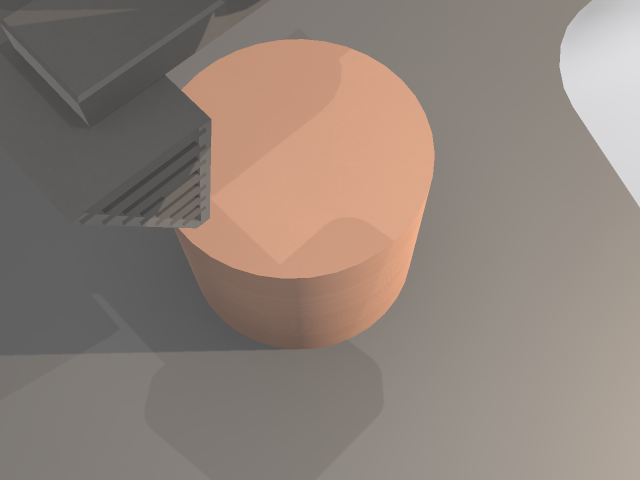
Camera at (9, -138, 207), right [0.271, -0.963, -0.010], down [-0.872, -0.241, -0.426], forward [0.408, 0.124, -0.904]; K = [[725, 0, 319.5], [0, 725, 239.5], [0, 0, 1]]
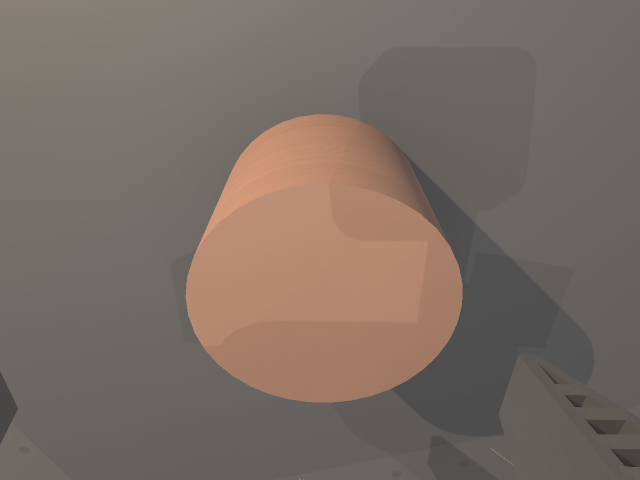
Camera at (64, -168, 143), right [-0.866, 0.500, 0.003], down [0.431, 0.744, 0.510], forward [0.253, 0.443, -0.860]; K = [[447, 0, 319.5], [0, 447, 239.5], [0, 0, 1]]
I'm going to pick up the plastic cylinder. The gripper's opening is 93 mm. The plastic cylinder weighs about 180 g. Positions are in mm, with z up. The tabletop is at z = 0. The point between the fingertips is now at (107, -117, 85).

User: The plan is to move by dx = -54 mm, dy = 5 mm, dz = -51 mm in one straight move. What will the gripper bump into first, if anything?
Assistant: The plastic cylinder

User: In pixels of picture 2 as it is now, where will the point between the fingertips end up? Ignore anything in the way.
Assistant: (466, 163)

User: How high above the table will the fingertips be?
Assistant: 34 mm

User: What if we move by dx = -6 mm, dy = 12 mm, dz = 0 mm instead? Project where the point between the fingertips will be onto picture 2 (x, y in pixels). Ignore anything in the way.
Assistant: (315, 408)

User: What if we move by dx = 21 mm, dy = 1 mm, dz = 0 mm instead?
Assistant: (171, 423)

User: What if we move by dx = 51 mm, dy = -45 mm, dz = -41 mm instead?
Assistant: (2, 214)

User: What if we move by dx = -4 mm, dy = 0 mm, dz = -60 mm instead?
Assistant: (291, 220)

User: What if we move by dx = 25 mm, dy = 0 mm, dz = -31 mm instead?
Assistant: (191, 322)

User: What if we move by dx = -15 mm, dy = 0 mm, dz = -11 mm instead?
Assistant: (328, 310)
